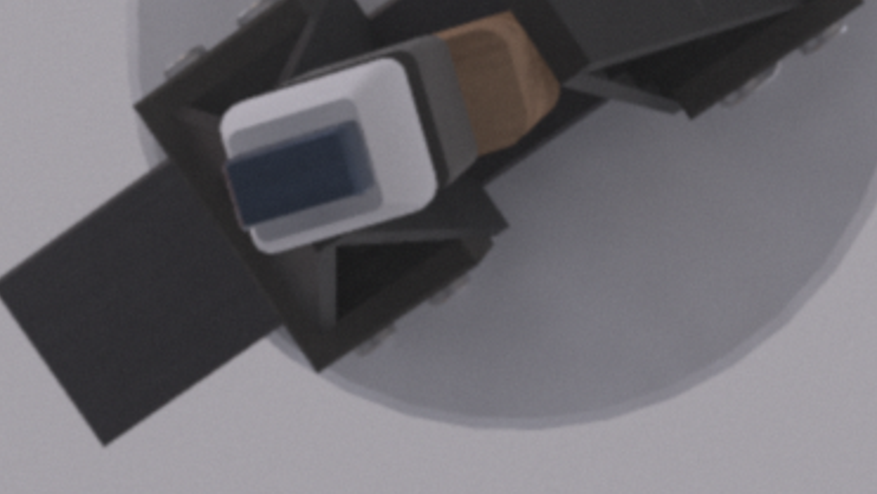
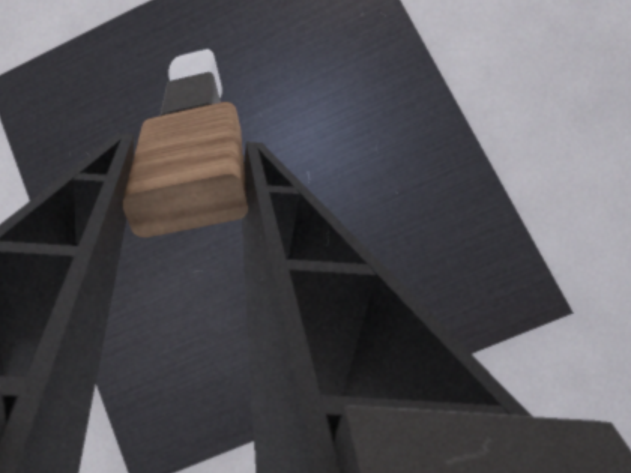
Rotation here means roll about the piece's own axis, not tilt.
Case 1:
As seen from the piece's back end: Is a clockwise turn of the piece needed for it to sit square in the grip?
Yes
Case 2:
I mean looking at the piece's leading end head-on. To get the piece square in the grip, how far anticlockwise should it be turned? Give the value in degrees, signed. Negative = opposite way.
+18
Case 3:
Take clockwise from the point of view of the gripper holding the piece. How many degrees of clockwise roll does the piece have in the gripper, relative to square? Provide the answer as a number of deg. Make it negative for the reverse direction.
-18
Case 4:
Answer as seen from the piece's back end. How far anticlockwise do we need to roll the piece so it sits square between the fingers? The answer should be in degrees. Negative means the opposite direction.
-18
